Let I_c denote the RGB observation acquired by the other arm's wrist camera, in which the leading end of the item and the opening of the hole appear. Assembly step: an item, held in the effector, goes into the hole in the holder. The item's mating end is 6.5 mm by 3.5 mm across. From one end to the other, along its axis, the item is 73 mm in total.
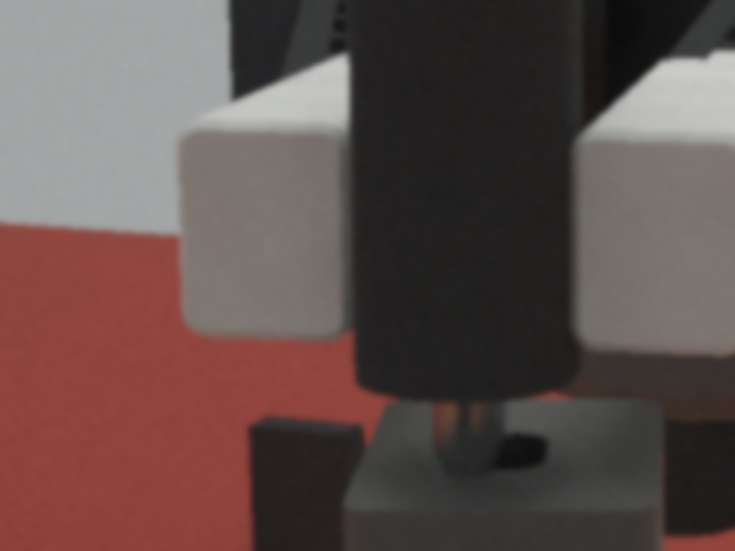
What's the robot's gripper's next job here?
Swing the item's back end 2° closer to the camera, pivoting on its tip. Twist it 7° counterclockwise, as seen from its back end. Move the item 0.24 cm right and 0.31 cm farther from the camera. Then push it straight in.
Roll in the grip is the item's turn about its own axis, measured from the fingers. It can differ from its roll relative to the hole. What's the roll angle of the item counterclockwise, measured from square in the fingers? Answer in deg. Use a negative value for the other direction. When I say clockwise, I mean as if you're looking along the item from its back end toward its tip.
0
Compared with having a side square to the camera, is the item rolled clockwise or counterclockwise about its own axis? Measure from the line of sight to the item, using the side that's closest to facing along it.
Clockwise
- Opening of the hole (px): (513, 451)
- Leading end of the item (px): (470, 465)
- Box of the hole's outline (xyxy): [477, 432, 548, 470]
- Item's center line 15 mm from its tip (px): (467, 203)
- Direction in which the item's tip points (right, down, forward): [-0.01, 0.98, 0.20]
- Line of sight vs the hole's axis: 72°
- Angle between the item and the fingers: 90°
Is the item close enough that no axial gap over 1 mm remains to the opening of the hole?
Yes
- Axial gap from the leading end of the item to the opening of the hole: 0.02 cm
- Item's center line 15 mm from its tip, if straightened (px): (464, 205)
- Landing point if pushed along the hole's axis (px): (470, 469)
